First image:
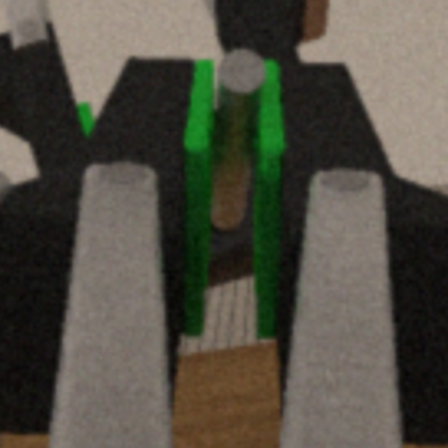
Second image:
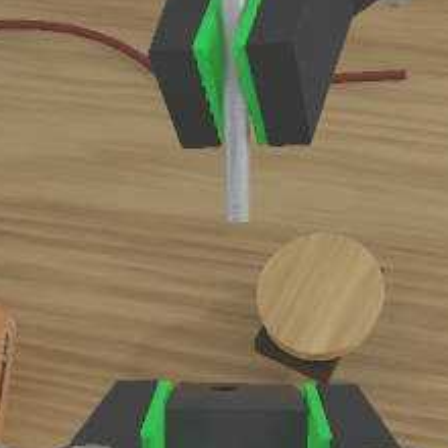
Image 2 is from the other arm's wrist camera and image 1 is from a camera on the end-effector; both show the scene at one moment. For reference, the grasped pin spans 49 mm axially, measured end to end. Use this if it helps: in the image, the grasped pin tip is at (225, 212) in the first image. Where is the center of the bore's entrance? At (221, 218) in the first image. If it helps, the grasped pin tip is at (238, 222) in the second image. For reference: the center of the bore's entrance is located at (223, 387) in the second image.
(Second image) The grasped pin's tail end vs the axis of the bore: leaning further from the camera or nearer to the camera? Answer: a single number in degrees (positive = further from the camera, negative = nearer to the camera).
0
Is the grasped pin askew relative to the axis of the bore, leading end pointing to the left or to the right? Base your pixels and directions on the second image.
right
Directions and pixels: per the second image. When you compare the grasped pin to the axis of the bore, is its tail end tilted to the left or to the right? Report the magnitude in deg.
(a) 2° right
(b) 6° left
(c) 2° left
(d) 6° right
c
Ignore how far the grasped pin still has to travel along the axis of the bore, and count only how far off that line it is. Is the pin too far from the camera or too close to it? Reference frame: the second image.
Too far from the camera, by 10.2 mm.
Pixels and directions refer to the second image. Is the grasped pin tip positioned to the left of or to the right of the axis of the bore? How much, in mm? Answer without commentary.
right, 2.6 mm
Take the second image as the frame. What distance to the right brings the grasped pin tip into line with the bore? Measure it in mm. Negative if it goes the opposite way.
-2.6
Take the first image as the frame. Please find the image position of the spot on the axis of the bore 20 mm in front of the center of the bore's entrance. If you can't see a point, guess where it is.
(221, 181)
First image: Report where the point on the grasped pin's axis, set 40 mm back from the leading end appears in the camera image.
(238, 104)
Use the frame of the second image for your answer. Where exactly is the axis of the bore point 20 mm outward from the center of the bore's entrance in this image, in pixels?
(224, 293)
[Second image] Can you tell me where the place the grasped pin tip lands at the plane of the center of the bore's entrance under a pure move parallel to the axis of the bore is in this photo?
(235, 379)
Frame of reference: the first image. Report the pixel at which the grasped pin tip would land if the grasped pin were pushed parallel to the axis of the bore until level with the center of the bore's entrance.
(224, 272)
